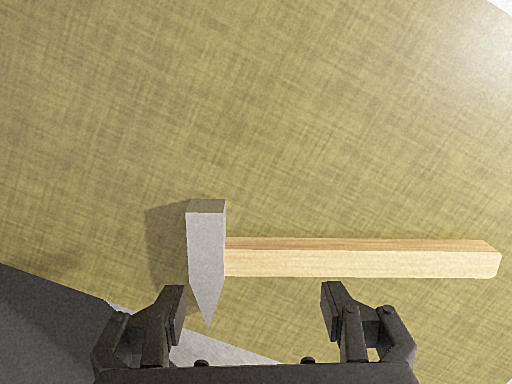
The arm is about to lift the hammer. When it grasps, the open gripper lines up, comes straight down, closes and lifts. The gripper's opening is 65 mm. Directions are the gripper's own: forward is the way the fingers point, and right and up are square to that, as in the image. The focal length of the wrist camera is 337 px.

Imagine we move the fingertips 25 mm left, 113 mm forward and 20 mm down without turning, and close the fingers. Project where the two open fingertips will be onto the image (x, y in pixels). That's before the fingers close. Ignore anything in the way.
[181, 228] and [261, 226]

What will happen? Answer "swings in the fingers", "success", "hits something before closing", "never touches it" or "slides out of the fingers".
success
